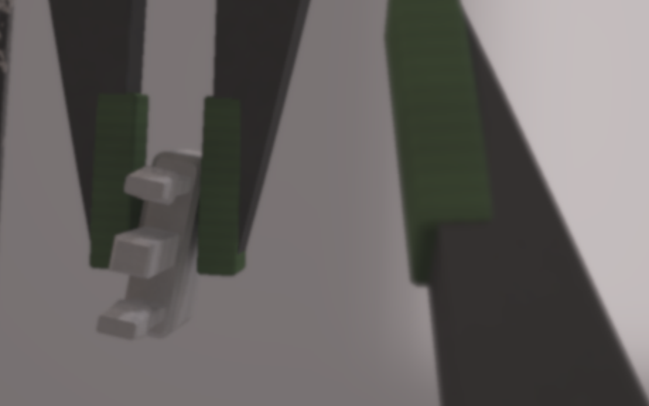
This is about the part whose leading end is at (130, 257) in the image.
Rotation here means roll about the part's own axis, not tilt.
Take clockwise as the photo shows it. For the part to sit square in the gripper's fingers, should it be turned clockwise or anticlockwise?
Anticlockwise
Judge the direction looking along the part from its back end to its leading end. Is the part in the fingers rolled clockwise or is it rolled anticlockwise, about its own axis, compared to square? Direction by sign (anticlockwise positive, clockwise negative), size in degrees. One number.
9
